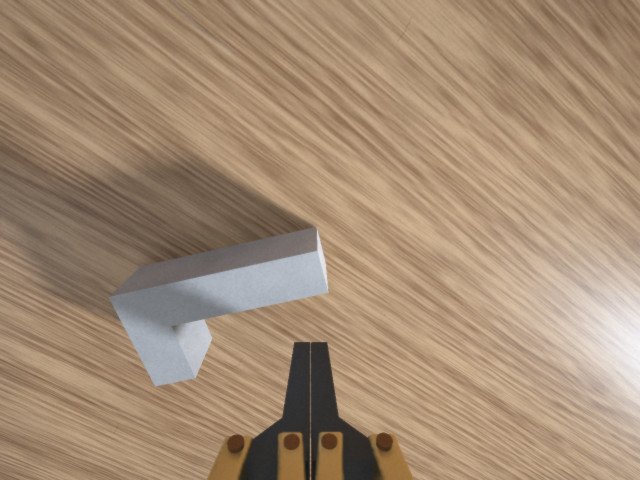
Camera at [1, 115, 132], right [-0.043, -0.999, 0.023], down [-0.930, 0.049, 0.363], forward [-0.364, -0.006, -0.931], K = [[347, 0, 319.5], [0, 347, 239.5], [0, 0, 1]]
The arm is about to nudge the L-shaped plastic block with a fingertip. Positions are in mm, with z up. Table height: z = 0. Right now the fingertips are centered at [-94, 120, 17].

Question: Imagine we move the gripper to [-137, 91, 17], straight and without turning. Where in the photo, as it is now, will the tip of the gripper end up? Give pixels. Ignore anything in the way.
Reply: [379, 429]

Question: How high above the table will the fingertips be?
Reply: 17 mm

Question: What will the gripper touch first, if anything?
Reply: Nothing
